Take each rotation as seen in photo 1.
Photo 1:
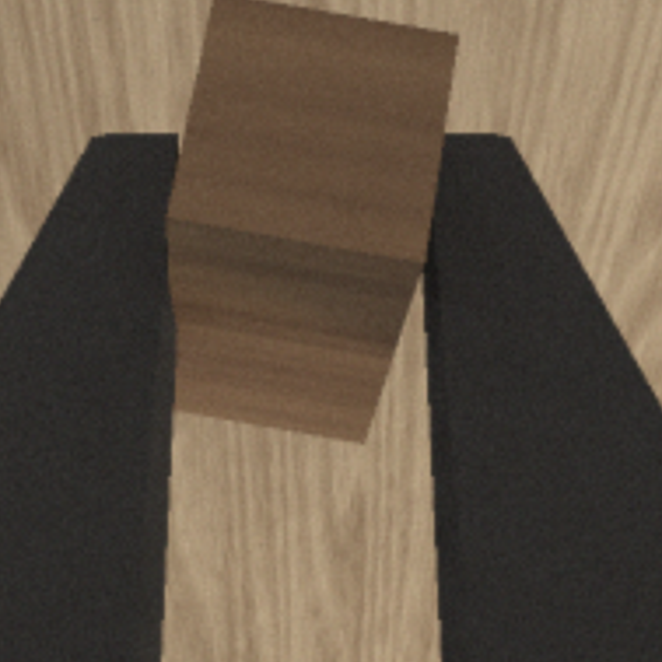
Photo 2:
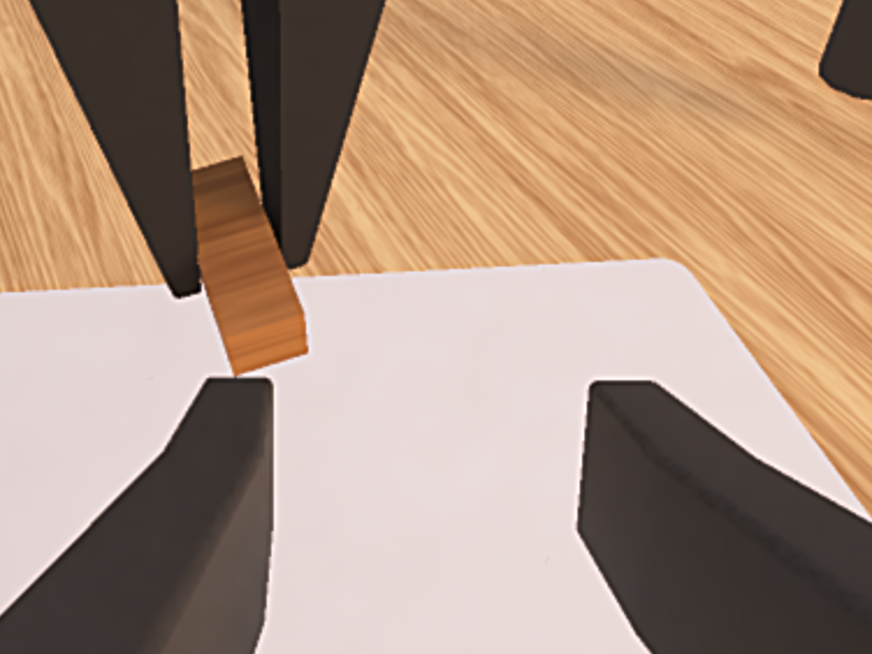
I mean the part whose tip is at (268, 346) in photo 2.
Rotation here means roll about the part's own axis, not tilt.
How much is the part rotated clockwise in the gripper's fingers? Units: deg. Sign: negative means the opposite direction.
9.5

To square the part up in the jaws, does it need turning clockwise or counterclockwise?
counterclockwise
